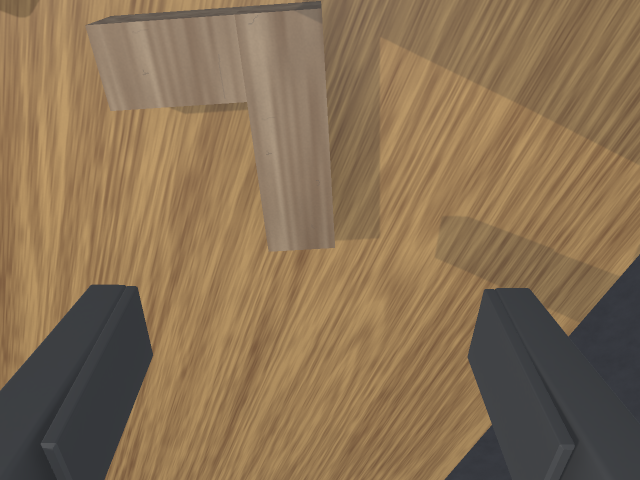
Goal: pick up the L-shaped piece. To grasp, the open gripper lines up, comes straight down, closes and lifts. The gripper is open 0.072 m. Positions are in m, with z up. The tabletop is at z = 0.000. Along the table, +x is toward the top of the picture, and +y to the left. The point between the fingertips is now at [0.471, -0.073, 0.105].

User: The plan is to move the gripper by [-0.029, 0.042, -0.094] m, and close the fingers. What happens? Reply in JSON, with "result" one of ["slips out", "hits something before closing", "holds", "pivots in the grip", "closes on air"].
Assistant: {"result": "hits something before closing"}

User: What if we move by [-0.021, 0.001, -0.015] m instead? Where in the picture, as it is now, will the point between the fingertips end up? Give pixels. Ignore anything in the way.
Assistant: [308, 344]

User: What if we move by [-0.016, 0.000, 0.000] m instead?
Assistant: [312, 372]

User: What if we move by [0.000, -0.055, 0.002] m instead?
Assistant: [567, 329]

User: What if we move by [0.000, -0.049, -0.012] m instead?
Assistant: [514, 288]

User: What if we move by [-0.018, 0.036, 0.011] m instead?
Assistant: [149, 419]

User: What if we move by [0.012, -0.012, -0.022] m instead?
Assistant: [359, 225]

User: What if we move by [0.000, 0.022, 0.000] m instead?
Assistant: [212, 323]

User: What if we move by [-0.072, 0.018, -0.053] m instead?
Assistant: [267, 371]
